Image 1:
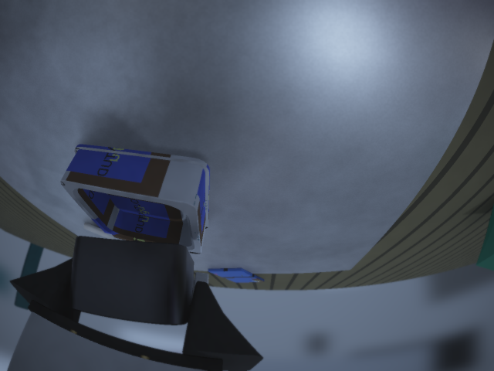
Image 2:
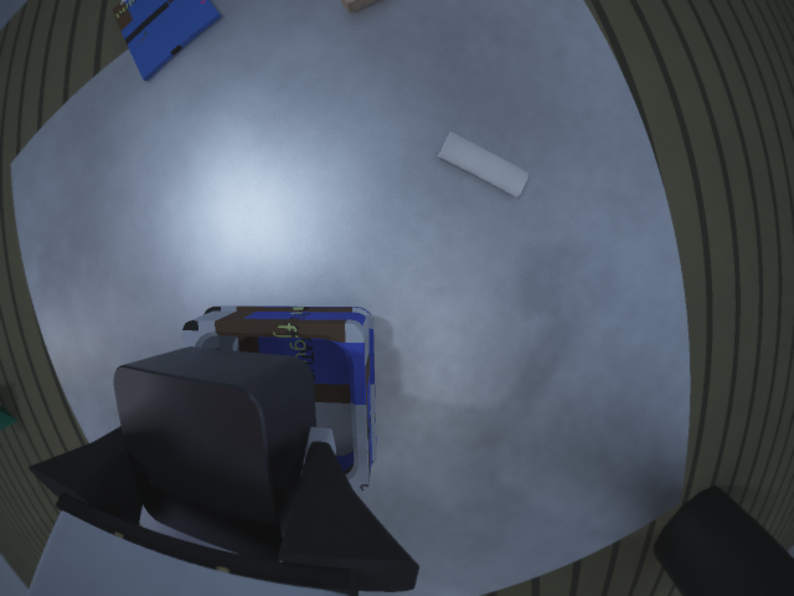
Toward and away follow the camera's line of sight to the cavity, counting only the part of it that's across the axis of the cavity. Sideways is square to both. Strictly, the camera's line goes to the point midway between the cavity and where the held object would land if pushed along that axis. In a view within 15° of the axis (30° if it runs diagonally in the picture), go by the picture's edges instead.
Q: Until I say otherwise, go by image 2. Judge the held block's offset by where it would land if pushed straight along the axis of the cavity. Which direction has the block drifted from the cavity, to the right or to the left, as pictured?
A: It has drifted to the left.
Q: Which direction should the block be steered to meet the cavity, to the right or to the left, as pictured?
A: It should be steered to the right.
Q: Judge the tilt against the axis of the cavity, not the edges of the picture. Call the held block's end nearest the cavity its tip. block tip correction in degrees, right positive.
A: -10
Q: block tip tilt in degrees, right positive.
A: 10
